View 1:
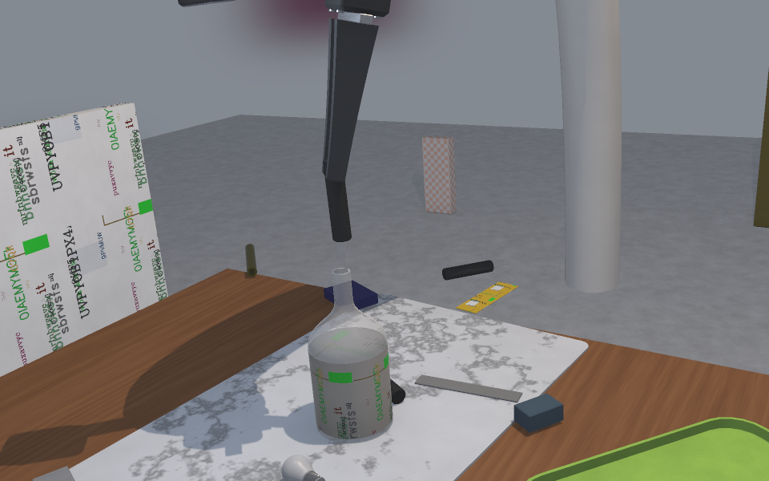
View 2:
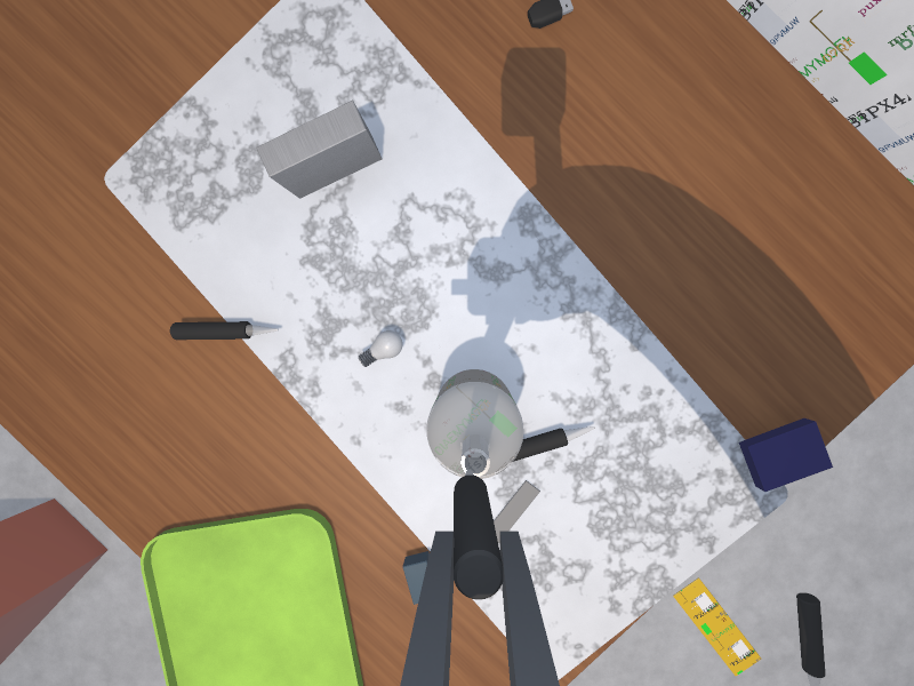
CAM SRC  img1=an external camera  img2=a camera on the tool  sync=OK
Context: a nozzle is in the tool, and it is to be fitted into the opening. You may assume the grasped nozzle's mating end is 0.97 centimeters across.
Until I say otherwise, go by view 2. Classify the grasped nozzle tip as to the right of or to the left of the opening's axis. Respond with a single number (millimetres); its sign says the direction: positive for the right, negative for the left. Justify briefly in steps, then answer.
Tip at x=468, y=471, opening at x=475, y=462
Gap along the axis ≈ 1.5 mm
Pushed straight in, it lands at x=468, y=469
Its miss has a component of 6.9 px to the left
Scale that way ≈ 2.0 px/mm
Offset = 6.9 / 2.0 = 3.4 mm
=> -3.4
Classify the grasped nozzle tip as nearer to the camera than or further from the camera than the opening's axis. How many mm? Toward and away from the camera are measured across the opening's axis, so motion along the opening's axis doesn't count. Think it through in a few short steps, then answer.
View 2: tip at x=468, y=471, opening at x=475, y=462
View 1: tip at x=346, y=270, opening at x=341, y=271
Let g be the gap along the axis, d the offset away from view 2's camera, and s the offset to the right in view 2
s ≈ -3.5 mm
In view 2 it looks 3.9 mm out along the axis: 0.34 g + 0.94 d + 0.02 s = 3.9
In view 1 it looks 0.3 mm out along the axis: 0.93 g + 0.04 d + 0.36 s = 0.3
Solving: g = 1.5 mm, d = 3.7 mm
=> 3.7 mm further
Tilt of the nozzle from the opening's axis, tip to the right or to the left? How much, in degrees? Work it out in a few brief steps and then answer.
Tip at x=468, y=471
50 mm back along its center line: x=473, y=517
If it were straight, that would be at x=467, y=520
The difference has a component of 5.9 px to the right
At about 2.68 px/mm, that's 5.9 / 2.68 = 2.2 mm
Its back end leans asin(2.2 / 50) = 3° that way, so its tip points to the left
=> 3° left
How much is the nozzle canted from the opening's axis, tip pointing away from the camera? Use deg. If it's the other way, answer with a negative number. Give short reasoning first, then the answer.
If it were straight, the nozzle would be seen about 21° from end-on
It's seen about 19° from end-on
Its back end leans 21 - 19 = 2° nearer to the camera, so its tip points further from the camera
=> 2
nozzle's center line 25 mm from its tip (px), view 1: x=342, y=239
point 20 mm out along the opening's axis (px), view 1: x=338, y=246
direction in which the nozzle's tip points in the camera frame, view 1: [0.10, 0.95, 0.29]
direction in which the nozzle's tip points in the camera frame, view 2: [-0.01, -0.03, 1.00]
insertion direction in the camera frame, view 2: [0.04, -0.05, 1.00]
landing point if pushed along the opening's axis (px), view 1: x=346, y=272
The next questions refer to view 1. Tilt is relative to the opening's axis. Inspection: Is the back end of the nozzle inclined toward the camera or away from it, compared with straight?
The back end is inclined 2° away from the camera.
